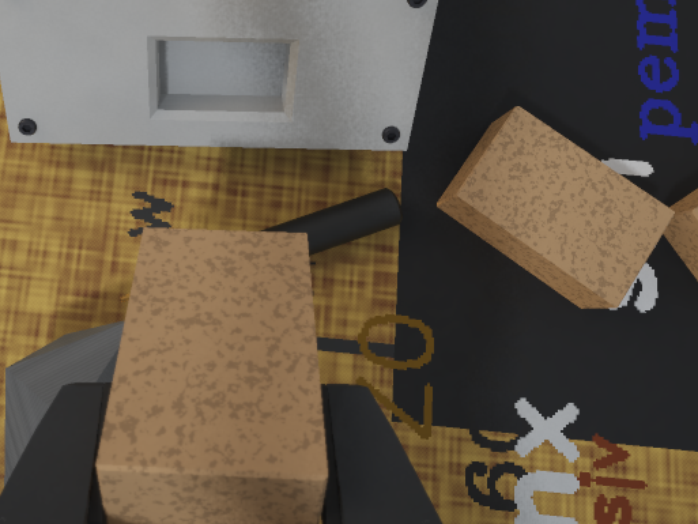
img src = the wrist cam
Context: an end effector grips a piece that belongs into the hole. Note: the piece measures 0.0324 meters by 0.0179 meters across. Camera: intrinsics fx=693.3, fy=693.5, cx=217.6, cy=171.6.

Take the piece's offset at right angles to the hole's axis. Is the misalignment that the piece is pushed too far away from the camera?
Yes

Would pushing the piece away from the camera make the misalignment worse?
Yes

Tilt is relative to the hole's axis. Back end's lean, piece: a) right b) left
b

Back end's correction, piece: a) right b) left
a

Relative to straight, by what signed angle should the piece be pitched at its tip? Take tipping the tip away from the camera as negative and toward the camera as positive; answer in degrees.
-2°
